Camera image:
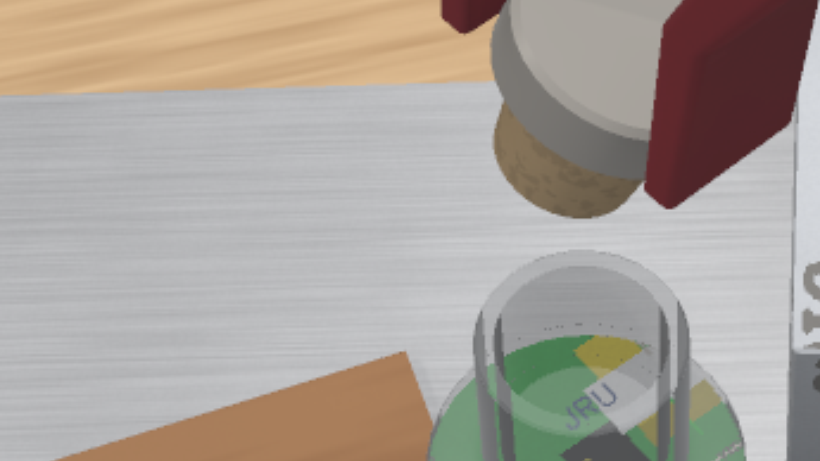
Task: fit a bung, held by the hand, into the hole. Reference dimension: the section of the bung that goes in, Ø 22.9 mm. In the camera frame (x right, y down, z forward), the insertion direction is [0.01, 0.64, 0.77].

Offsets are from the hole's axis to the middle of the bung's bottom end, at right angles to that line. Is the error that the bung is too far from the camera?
Yes
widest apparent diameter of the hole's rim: 176 px
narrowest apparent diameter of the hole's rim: 150 px
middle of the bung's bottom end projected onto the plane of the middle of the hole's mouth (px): [569, 252]
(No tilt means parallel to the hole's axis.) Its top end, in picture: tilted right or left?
right
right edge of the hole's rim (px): [669, 336]
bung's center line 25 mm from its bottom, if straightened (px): [560, 39]
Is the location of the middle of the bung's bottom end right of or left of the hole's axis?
left
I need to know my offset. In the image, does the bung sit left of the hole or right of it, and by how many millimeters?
Left of it, 1 mm
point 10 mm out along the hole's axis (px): [579, 298]
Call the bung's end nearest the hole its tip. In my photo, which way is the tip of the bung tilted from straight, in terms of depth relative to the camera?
Toward the camera
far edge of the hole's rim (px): [578, 265]
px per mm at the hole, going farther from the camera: 6.5
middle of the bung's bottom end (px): [565, 155]
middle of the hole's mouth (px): [581, 340]
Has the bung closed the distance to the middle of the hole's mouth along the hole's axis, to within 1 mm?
no
